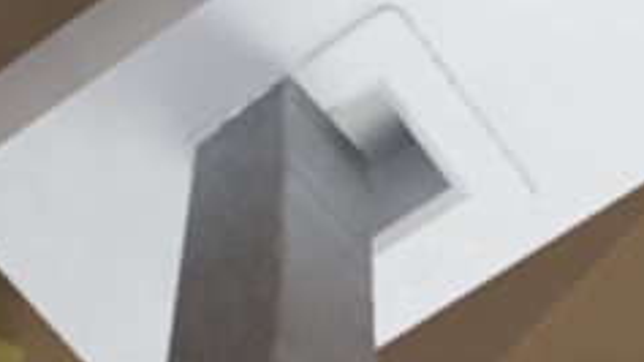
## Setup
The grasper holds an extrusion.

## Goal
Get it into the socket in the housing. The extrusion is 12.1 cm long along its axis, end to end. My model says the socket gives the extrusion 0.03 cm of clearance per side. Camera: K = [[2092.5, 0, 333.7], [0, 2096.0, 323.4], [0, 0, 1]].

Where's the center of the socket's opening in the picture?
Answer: [361, 178]
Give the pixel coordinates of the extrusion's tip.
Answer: [282, 157]
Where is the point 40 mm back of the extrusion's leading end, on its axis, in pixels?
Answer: [273, 326]
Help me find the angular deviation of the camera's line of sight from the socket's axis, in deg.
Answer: 25.3°
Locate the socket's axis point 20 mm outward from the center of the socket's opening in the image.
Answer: [363, 257]
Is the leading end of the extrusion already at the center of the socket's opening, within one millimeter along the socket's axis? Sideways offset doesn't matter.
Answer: yes
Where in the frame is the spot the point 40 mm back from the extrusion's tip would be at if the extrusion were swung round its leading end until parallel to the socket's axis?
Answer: [273, 326]
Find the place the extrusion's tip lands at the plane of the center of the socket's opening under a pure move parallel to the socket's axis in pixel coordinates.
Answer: [282, 156]
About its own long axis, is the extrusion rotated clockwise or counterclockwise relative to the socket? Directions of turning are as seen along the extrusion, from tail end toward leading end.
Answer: counterclockwise
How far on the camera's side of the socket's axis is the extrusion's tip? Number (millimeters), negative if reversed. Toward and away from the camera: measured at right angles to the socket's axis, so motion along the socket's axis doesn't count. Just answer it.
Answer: 2.7
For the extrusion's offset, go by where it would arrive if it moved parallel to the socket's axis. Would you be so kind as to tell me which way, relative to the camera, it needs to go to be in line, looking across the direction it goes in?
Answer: Away from the camera
